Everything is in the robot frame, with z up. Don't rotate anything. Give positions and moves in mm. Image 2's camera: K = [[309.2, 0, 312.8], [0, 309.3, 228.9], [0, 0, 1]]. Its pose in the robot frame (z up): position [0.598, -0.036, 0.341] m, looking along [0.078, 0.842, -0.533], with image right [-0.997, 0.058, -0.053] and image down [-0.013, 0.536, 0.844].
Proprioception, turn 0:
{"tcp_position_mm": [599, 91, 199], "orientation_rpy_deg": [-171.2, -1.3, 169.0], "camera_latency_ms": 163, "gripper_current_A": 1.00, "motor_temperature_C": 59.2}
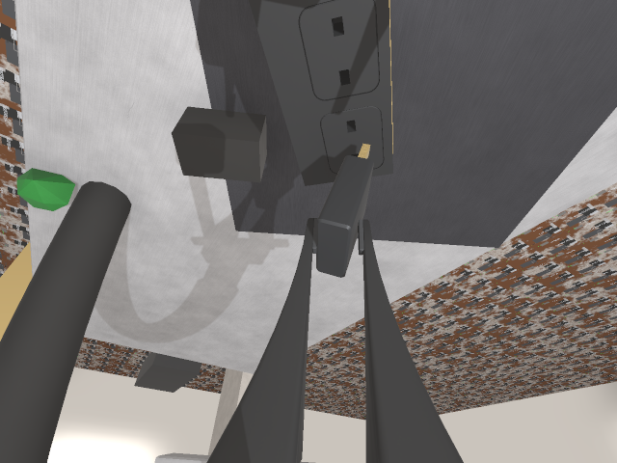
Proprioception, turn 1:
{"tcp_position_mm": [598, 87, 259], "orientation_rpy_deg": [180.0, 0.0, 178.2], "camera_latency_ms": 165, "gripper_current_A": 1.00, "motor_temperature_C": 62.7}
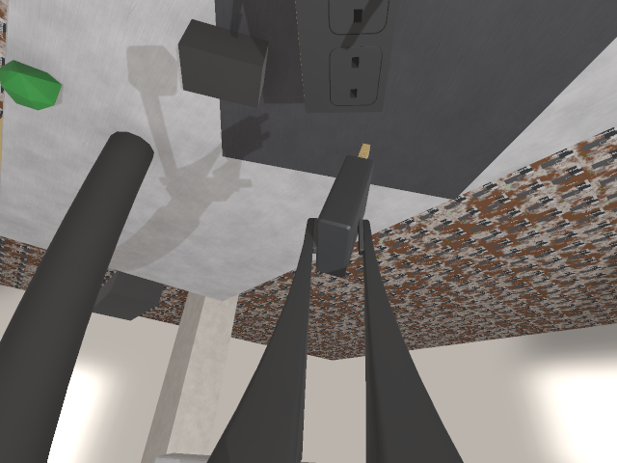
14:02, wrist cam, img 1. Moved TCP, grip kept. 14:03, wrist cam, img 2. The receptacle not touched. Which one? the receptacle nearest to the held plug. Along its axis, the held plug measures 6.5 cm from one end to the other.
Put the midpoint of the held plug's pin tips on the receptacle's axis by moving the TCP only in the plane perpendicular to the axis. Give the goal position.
[602, 80, 259]
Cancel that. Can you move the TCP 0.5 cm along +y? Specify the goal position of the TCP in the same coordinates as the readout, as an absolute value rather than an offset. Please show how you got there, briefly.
Now at [598, 87, 259]
Move by [0, 5, 0]
x: 598 + 0 = 598
y: 87 + 5 = 92
z: 259 + 0 = 259
Answer: [598, 92, 259]
